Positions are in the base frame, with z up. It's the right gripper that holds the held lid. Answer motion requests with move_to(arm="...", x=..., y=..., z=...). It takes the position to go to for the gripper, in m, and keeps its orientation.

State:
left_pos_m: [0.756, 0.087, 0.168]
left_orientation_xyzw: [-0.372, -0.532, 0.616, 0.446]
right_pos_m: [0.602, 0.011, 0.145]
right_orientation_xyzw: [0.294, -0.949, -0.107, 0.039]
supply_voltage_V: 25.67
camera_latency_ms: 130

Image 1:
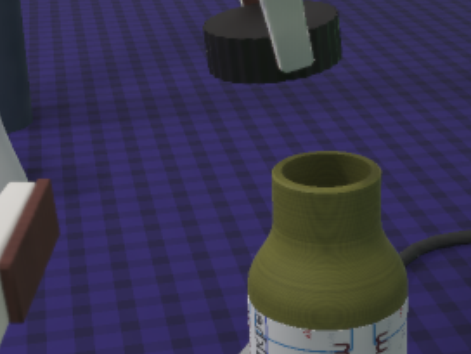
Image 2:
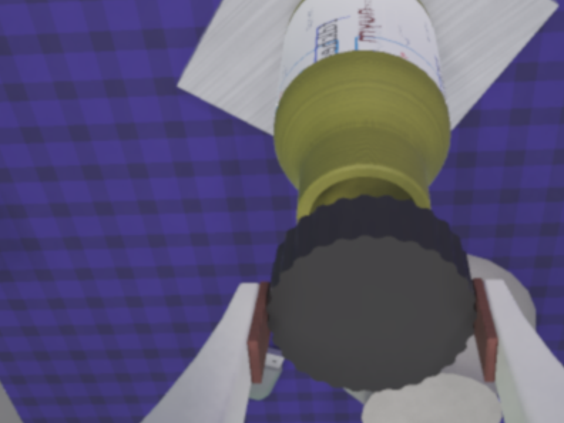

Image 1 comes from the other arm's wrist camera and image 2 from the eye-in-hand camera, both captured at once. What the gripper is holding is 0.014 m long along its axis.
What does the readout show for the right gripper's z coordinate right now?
0.145 m
